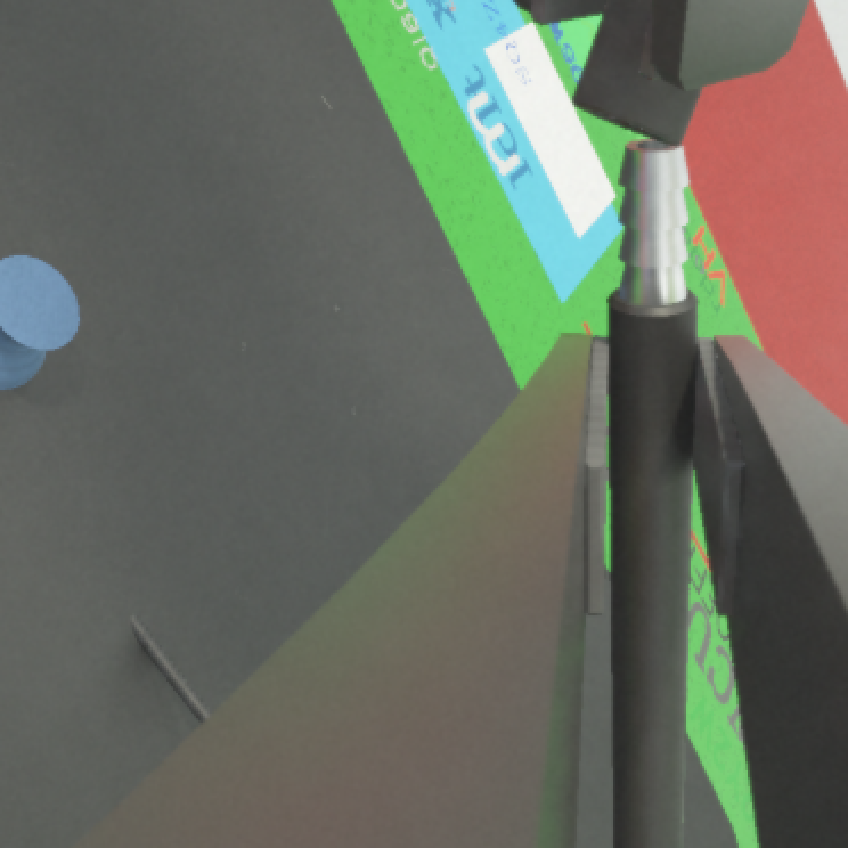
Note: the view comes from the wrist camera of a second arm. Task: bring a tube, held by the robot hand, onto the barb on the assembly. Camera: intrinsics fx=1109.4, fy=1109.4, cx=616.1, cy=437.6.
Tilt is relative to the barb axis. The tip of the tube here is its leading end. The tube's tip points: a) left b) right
a
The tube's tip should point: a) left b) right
b
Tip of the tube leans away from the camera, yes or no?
No
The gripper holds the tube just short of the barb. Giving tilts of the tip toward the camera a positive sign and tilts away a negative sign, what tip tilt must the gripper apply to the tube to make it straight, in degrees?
-16°
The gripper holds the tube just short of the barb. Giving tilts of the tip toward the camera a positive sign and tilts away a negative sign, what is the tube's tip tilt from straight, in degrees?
+16°
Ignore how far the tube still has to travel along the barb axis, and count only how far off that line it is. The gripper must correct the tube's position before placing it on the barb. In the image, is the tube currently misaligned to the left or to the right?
To the left
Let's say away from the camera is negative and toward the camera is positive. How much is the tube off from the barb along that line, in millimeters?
+3 mm
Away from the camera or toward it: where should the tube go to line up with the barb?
Away from it
